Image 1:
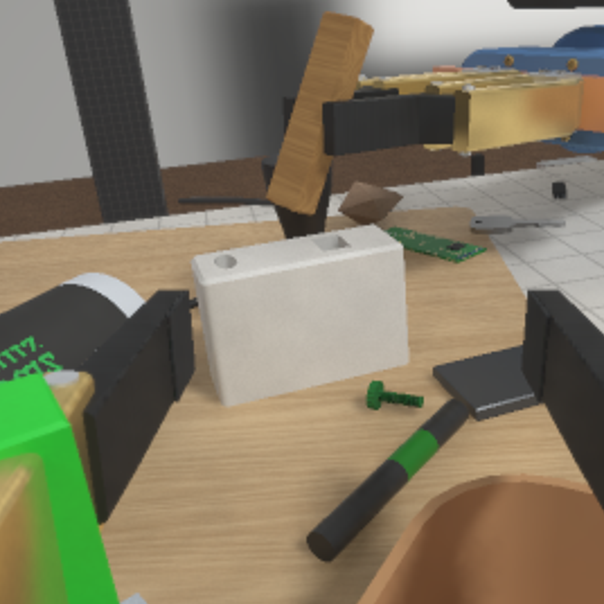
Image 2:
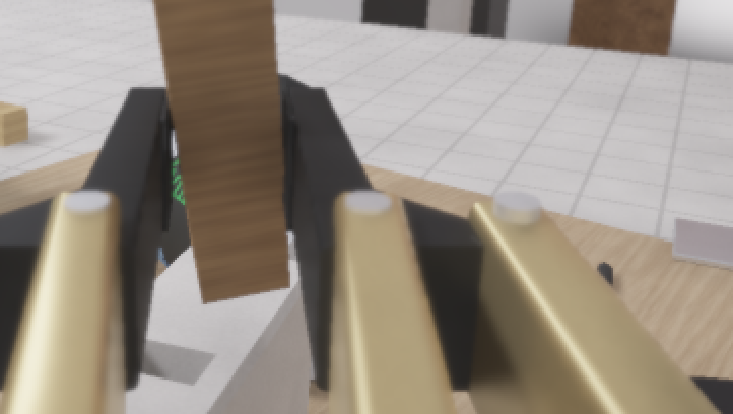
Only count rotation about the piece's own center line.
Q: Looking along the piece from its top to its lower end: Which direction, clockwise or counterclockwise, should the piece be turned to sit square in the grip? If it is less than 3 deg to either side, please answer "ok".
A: Clockwise

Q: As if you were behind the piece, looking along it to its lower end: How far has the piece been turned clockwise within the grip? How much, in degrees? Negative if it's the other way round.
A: -10

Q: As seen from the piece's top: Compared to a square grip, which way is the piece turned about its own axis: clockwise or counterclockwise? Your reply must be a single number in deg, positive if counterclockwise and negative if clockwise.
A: 10

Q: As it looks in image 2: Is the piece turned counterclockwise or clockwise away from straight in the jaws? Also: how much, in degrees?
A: Counterclockwise, 10 deg
